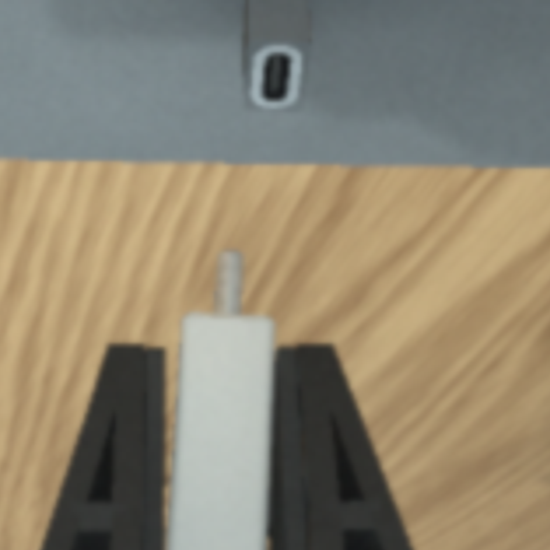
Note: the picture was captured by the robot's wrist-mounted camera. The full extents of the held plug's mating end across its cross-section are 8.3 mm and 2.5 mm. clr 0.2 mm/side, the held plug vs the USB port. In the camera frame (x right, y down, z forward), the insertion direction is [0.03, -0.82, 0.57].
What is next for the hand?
Tilt the held plug's back end 3° to the right and 8° nearer to the camera, pivoting on its tip. Shift the held plug 5.0 mm to the right. Then guide it straight in.

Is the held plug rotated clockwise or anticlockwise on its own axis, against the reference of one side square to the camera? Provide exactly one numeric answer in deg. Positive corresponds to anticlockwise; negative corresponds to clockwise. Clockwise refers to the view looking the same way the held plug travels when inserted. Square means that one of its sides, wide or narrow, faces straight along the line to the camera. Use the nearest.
-2

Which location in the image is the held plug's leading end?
(229, 264)

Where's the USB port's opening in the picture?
(276, 77)

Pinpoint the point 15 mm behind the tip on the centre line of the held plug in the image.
(221, 417)

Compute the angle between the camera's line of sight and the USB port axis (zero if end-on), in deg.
53°

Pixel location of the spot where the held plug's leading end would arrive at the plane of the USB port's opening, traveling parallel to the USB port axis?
(228, 77)
